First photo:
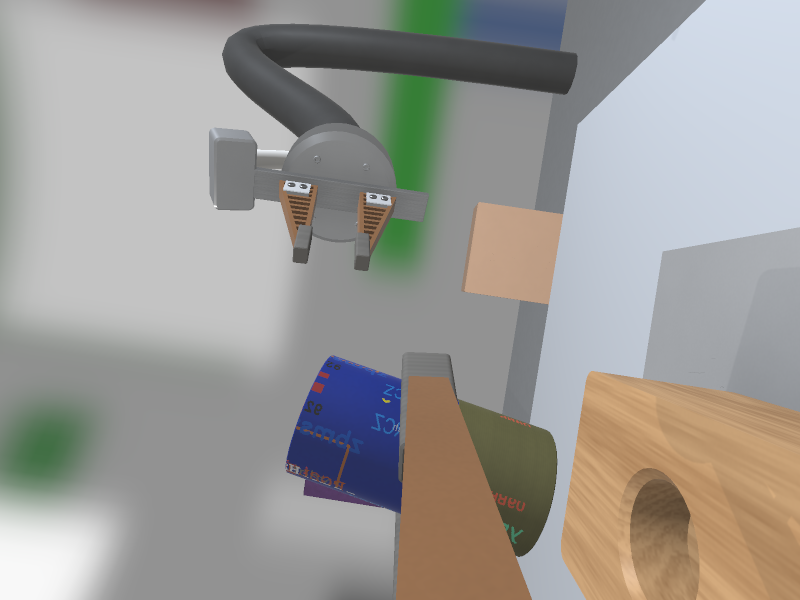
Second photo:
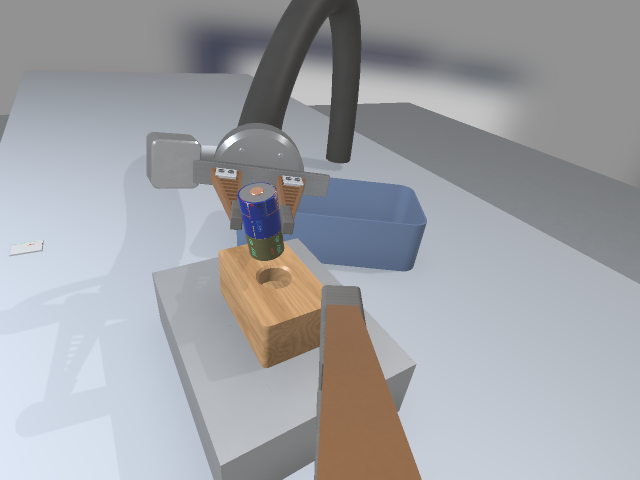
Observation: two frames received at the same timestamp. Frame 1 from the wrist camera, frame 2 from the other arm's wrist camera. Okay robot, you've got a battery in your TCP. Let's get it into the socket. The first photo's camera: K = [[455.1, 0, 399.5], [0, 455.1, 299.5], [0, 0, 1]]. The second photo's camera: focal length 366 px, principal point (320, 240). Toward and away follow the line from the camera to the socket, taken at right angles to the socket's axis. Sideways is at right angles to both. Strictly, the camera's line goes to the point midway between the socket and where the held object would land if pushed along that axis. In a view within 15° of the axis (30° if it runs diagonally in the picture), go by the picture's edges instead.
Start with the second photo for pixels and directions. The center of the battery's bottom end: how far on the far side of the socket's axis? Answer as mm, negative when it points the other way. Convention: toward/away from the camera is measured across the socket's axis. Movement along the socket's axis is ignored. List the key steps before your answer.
The second photo: tip at (266, 249), socket at (275, 276)
The first photo: tip at (531, 490), socket at (652, 543)
Let g be the gap along the axis, d the offset away from the second photo's camera, and s the offset to the right in the second photo
s ≈ -7.1 mm
In the second photo it looks 19.5 mm out along the axis: 0.78 g + 0.63 d + 0.01 s = 19.5
In the first photo it looks 22.0 mm out along the axis: 0.88 g - 0.3 d + 0.37 s = 22.0
Solving: g = 27.1 mm, d = -2.5 mm
Answer: -2.5
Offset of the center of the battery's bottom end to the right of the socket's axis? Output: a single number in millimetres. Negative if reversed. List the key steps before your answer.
Tip at (266, 249), socket at (275, 276)
Gap along the axis ≈ 27.2 mm
Pushed straight in, it lands at (266, 278)
Its miss has a component of 9.1 px to the left
Scale that way ≈ 1.28 px/mm
Offset = 9.1 / 1.28 = 7.1 mm
Answer: -7.1
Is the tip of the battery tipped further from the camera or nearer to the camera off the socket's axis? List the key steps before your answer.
If it were straight, the battery would be seen about 55° from end-on
It's seen about 50° from end-on
Its back end leans 55 - 50 = 5° nearer to the camera, so its tip points further from the camera
Answer: further
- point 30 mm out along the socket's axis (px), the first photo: (512, 521)
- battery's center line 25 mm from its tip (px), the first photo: (419, 450)
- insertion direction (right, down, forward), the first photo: [0.99, 0.15, -0.02]
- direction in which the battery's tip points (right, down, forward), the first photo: [0.95, 0.32, -0.04]
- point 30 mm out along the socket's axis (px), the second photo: (276, 244)
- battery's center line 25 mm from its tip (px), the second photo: (262, 222)
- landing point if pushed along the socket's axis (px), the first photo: (659, 510)
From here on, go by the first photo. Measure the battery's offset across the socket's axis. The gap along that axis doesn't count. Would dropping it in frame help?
Yes
